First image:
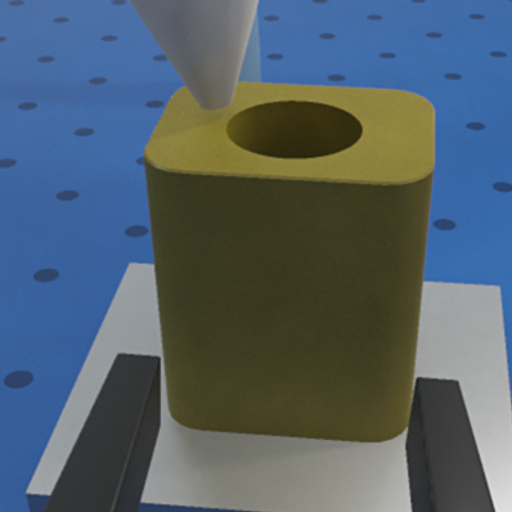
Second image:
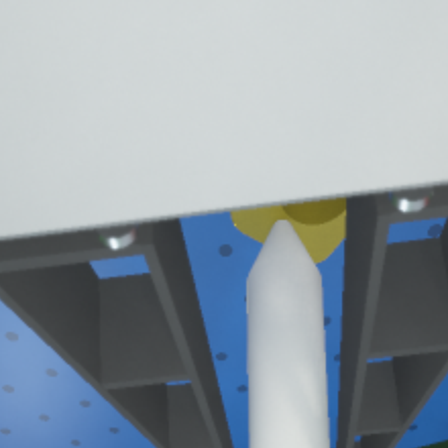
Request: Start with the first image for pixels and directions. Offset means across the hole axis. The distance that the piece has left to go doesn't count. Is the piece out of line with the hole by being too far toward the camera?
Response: No
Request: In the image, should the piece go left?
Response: No
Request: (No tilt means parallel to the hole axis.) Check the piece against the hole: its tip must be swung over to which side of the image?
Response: Left
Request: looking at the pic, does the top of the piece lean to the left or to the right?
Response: left
